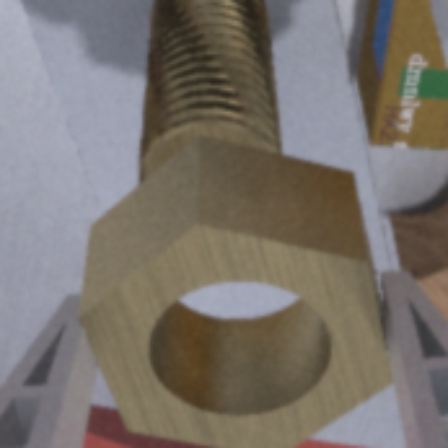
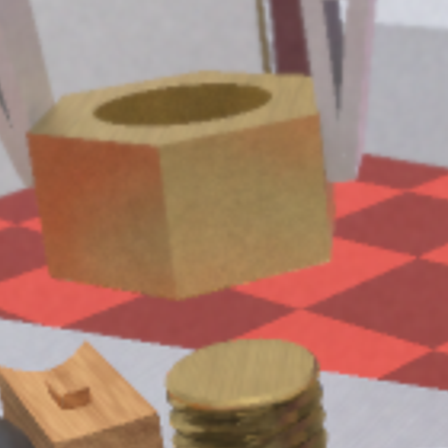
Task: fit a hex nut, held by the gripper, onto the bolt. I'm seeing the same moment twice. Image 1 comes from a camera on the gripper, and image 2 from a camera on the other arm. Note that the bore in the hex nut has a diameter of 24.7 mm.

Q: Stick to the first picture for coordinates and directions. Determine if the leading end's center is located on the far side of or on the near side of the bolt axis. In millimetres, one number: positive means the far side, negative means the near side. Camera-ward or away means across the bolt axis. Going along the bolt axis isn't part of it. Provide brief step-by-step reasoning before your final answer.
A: The first picture: leading end at [238, 256], bolt at [211, 183]
The second picture: leading end at [199, 244], bolt at [241, 367]
Let g be the gap along the axis, d the offset away from the first picture's camera, and s the offset to the right in the first picture
s ≈ 3.8 mm
In the first picture it looks 10.8 mm out along the axis: 0.58 g + 0.82 d - 0.01 s = 10.8
In the second picture it looks 18.3 mm out along the axis: 0.92 g + 0.38 d + 0.15 s = 18.3
Solving: g = 19.5 mm, d = -0.6 mm
Answer: -0.6
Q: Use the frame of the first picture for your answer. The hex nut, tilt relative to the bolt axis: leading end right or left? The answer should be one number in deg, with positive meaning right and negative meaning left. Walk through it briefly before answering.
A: Leading end at [238, 256]
20 mm back along its center line: [240, 350]
If it were straight, that would be at [242, 349]
The difference has a component of 2.3 px left
At about 7.45 px/mm, that's 2.3 / 7.45 = 0.3 mm
Its tail end leans asin(0.3 / 20) = 1° that way, so its leading end points right
Answer: 1
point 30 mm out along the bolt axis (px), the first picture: [213, 306]
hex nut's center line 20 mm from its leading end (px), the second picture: [183, 106]
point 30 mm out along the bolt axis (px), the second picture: [216, 172]
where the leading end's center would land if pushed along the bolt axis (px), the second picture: [216, 368]
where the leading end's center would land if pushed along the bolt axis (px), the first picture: [235, 179]
